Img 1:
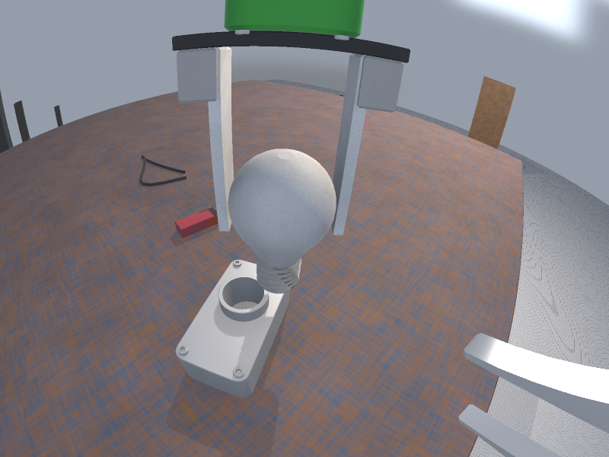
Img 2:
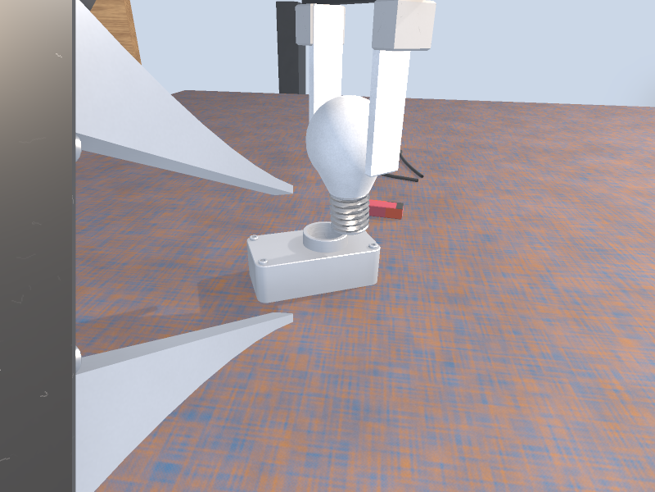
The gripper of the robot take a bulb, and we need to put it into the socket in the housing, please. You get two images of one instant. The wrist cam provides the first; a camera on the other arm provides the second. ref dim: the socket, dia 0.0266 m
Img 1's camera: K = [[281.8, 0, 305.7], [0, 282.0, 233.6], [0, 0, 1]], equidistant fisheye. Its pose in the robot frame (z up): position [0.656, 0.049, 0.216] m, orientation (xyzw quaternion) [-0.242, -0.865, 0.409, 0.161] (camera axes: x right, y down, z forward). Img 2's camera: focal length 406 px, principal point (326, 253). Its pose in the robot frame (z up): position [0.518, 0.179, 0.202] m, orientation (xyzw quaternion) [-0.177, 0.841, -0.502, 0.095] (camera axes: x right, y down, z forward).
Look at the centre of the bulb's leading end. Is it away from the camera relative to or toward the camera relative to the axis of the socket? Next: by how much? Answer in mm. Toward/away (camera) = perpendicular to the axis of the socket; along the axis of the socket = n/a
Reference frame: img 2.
14.5 mm toward
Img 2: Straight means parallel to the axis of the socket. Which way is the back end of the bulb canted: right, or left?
It's canted left.
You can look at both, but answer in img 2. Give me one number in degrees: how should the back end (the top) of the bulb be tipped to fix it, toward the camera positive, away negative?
-4°
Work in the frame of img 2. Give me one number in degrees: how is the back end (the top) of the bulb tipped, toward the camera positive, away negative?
+4°
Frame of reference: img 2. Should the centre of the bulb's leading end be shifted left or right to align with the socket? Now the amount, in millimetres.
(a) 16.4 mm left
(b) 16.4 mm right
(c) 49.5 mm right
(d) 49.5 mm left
a
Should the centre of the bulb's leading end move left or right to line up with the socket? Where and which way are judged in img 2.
left
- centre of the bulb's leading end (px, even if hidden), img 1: (277, 277)
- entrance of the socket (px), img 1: (243, 292)
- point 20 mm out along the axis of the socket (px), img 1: (240, 270)
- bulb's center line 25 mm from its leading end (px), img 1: (279, 249)
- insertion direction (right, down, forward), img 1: [-0.08, 0.78, 0.61]
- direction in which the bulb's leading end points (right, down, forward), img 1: [-0.11, 0.72, 0.68]
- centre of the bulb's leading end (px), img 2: (349, 225)
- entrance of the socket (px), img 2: (325, 230)
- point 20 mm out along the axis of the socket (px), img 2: (326, 204)
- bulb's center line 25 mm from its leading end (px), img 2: (349, 190)
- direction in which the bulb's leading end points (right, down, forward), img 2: [0.04, 0.84, 0.54]
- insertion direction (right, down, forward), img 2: [-0.02, 0.88, 0.48]
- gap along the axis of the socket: 10.9 mm
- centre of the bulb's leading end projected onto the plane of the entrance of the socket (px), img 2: (349, 240)
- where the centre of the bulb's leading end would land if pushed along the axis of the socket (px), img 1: (277, 289)
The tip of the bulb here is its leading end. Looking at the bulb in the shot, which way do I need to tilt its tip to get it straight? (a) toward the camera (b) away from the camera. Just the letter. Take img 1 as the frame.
a
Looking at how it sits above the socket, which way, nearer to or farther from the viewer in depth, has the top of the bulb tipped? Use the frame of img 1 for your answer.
Toward the viewer
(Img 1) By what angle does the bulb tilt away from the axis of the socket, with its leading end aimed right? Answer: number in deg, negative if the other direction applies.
-1
